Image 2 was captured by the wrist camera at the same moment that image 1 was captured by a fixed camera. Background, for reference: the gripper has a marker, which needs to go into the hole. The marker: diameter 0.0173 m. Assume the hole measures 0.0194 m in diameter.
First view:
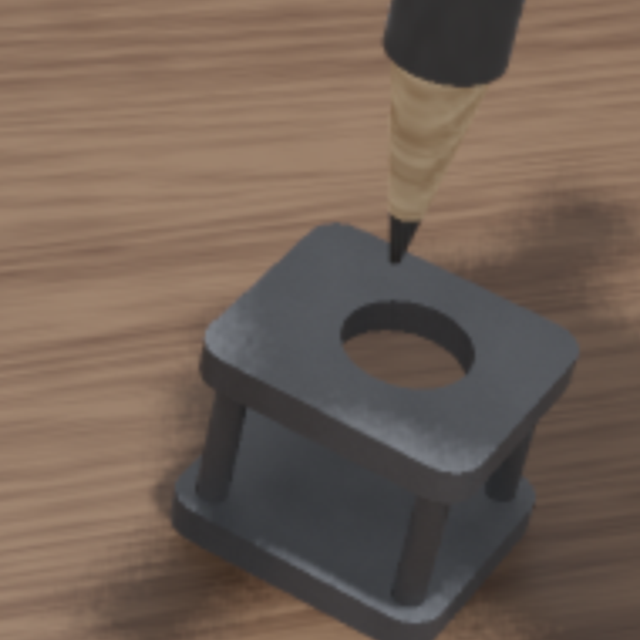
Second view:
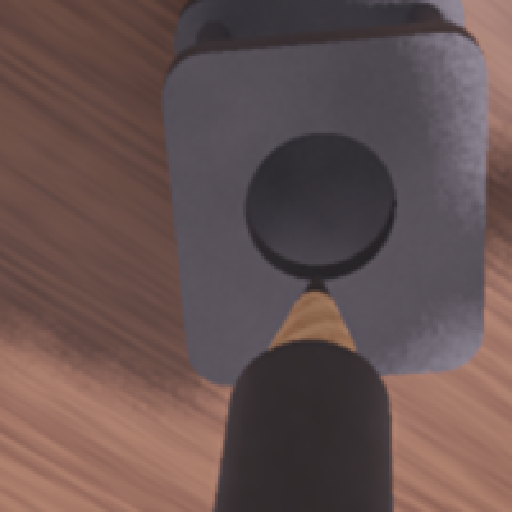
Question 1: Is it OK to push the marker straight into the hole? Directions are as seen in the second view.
Not yet. Tilt the marker's tail end 3 degrees right, pivoting on its leading end. Move the marker 1.0 mm right and 5.2 mm to the near side. Then push it straight in.
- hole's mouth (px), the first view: (407, 344)
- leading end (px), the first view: (394, 261)
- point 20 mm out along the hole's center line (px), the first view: (434, 234)
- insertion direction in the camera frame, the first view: [-0.11, 0.76, 0.64]
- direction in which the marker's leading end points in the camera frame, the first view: [-0.12, 0.79, 0.60]
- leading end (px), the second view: (316, 283)
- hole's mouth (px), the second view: (320, 208)
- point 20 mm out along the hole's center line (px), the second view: (324, 266)
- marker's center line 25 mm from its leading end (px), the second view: (311, 372)
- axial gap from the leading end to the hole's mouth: 11.9 mm
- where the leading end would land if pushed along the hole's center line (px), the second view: (314, 248)
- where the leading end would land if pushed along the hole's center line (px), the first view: (379, 325)
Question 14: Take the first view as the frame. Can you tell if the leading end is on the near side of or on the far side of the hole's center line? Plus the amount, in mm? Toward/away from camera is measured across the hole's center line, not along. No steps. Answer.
2.7 mm to the far side
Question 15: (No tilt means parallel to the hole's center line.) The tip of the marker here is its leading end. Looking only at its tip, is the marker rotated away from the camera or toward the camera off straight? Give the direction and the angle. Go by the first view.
Toward the camera, 3°
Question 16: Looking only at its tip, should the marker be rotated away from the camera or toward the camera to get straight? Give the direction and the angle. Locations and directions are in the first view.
Away from the camera, 3°
